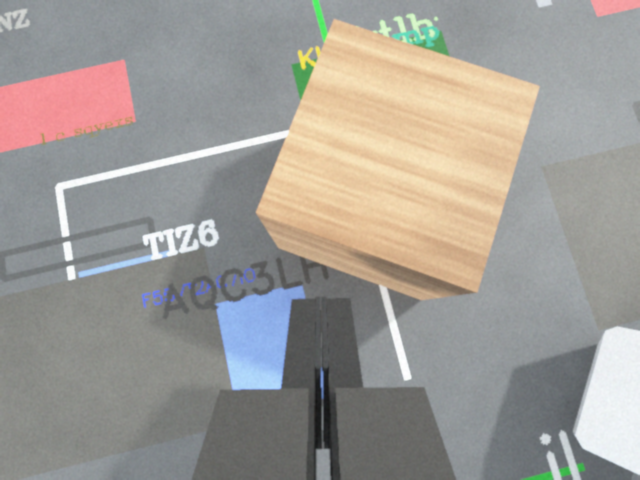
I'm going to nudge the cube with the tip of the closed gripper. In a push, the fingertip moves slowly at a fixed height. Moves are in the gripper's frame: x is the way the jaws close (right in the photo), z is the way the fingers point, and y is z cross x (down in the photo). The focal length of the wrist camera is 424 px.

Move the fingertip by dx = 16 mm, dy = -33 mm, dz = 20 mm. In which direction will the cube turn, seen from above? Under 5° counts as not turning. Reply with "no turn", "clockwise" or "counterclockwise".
no turn

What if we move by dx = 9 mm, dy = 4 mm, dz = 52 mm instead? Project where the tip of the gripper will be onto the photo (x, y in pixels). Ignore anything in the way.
[343, 267]
